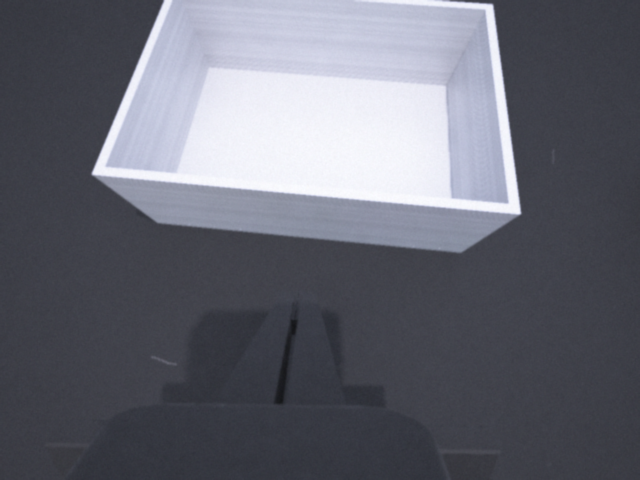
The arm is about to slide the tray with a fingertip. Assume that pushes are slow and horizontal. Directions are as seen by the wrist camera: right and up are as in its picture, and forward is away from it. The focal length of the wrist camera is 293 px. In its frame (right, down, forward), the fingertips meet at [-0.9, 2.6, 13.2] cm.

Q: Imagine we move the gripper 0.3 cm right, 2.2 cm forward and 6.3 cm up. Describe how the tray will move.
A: It slides along with almost no turn.

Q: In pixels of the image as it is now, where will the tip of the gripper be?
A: [308, 170]
